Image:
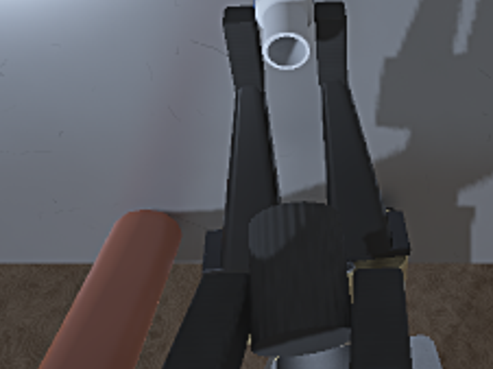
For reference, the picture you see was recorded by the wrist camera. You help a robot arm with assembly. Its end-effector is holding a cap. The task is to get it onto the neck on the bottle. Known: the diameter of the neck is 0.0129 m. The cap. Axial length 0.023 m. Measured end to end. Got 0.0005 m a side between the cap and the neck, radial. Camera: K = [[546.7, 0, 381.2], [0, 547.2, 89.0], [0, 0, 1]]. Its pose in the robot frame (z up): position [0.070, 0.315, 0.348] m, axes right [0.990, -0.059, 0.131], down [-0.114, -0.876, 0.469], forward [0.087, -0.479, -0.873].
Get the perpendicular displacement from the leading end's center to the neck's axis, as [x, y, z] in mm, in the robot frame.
[0.0, 0.1, 0.0]

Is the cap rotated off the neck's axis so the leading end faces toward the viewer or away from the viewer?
Toward

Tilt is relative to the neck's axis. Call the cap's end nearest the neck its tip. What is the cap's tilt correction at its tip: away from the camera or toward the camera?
The tip needs 9.6° away from the camera.

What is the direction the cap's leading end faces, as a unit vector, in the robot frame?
[-0.02, 0.41, -0.91]
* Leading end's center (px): [295, 222]
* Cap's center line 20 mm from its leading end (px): [302, 326]
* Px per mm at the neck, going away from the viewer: 2.9
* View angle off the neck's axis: 38.2 degrees
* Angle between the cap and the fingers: 34.3 degrees
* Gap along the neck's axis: 55 mm
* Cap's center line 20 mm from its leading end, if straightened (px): [300, 319]
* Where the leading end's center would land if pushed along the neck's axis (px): [286, 52]
